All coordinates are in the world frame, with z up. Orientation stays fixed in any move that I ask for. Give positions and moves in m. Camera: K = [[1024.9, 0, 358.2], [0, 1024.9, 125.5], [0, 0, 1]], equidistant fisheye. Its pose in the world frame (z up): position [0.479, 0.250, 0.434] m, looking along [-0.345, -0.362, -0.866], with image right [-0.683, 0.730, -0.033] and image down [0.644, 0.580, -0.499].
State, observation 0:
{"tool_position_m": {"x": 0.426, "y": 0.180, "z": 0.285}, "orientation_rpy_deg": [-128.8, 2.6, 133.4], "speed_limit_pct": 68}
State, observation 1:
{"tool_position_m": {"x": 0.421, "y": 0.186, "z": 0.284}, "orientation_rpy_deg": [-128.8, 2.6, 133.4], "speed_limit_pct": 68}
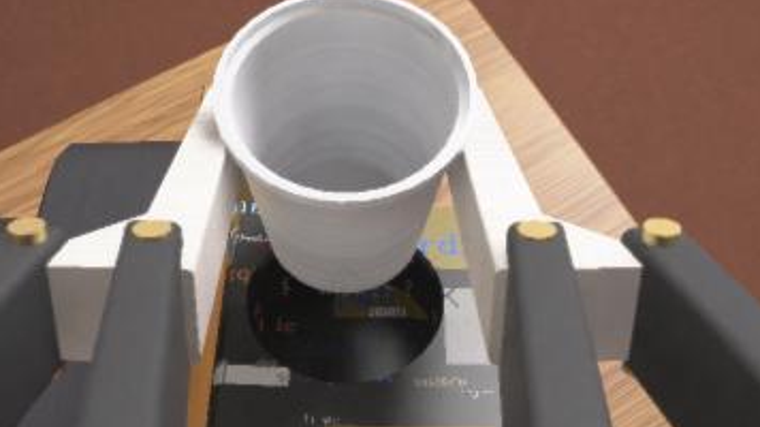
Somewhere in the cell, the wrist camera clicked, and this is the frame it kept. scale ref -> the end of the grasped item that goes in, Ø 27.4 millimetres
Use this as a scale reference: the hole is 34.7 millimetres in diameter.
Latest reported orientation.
[-128.8, 2.6, 133.4]

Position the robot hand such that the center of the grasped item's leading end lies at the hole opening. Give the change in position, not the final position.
{"x": 0.010, "y": 0.010, "z": -0.001}
